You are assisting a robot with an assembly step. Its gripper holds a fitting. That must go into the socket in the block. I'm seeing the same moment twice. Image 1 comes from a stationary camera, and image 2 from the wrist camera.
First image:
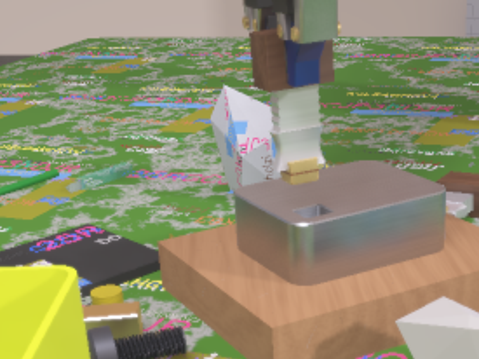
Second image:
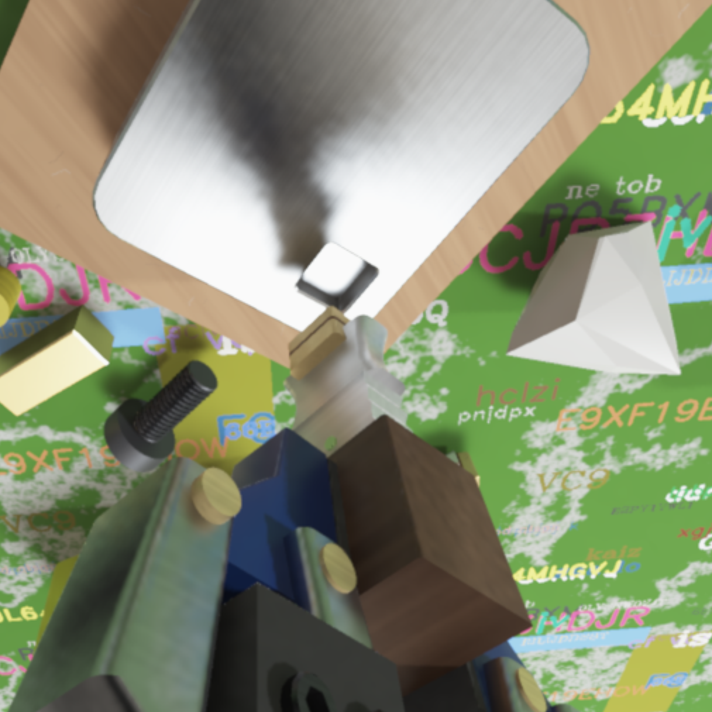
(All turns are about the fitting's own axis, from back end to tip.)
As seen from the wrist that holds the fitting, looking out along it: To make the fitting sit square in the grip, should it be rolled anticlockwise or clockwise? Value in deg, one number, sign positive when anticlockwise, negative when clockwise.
-3
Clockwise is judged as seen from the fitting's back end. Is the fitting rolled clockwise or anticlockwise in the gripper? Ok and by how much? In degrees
anticlockwise, 3°
